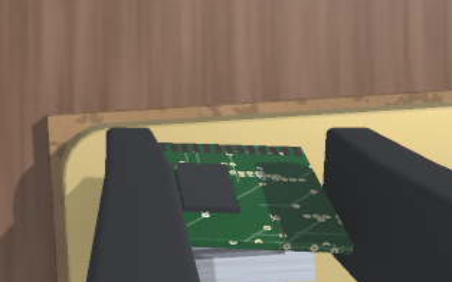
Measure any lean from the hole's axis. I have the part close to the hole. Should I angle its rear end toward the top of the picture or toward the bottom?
Top
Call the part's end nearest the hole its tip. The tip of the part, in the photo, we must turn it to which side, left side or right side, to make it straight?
left
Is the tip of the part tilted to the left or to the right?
The tip is tilted to the right.
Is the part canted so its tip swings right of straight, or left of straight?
Right
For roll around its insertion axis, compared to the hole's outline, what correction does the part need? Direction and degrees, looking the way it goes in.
Counterclockwise 4°
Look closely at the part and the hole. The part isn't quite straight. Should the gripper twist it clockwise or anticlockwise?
anticlockwise
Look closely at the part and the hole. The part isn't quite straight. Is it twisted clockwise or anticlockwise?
clockwise
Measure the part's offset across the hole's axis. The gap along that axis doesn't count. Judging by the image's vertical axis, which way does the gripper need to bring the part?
Down
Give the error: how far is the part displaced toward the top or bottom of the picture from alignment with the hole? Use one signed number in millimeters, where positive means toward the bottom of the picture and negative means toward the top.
-22.0 mm
